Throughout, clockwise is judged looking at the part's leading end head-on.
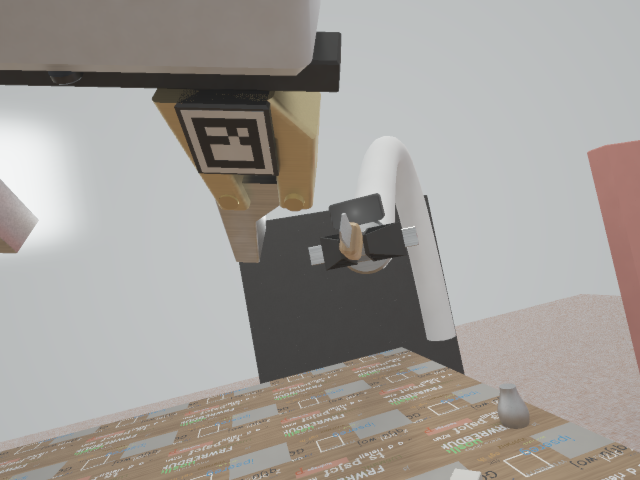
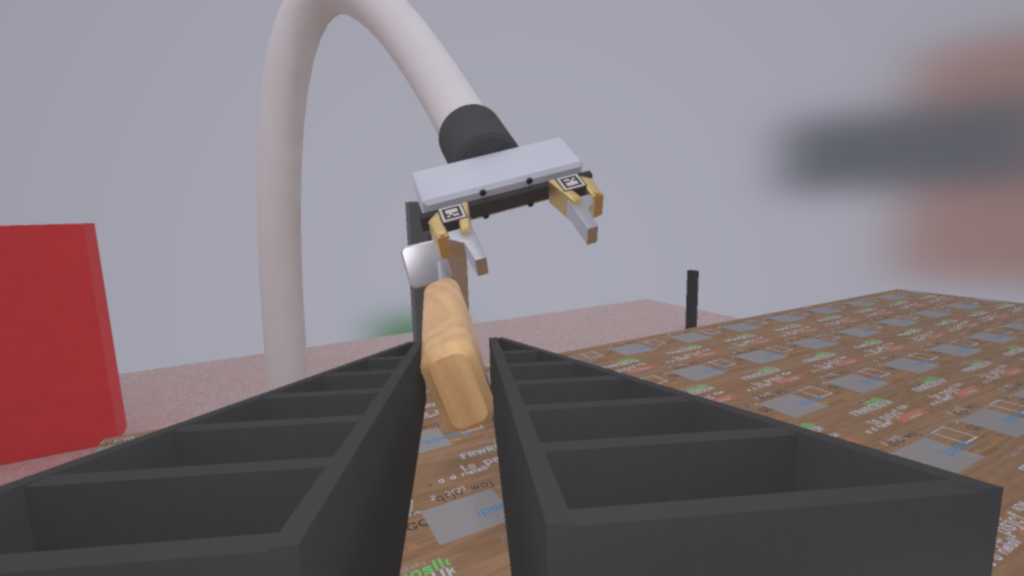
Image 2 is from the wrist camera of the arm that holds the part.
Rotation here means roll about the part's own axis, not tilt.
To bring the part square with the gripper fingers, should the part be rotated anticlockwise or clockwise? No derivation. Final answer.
Anticlockwise
